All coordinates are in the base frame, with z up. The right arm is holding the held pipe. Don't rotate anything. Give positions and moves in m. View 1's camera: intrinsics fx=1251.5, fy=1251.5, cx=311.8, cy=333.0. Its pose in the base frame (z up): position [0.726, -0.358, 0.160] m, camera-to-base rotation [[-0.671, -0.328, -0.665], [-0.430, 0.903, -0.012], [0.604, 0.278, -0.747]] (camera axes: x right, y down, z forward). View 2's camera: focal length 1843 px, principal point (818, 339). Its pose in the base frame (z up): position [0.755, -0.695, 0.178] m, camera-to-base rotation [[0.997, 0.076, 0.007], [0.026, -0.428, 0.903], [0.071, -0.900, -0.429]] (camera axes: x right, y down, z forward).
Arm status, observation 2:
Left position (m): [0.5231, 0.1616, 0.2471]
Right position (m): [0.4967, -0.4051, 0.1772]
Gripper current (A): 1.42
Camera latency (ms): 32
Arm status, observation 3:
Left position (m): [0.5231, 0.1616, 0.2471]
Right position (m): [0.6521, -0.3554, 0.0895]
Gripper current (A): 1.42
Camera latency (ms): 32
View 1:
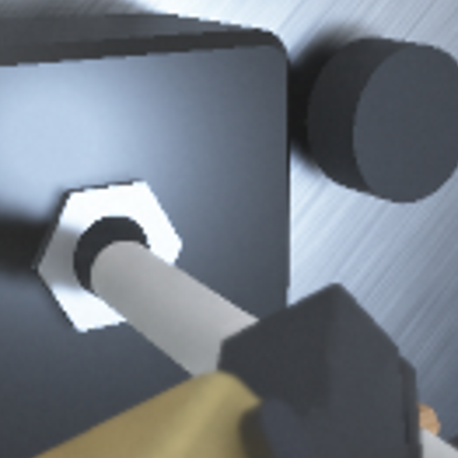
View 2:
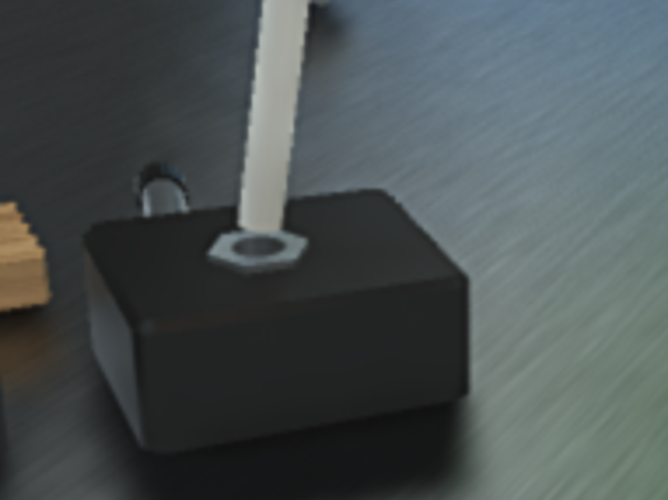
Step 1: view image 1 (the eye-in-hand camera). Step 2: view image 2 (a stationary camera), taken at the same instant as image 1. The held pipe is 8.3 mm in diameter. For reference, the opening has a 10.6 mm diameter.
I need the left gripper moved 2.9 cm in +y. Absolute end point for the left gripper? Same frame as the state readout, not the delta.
[0.5231, 0.1906, 0.2471]
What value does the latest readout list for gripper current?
1.42 A
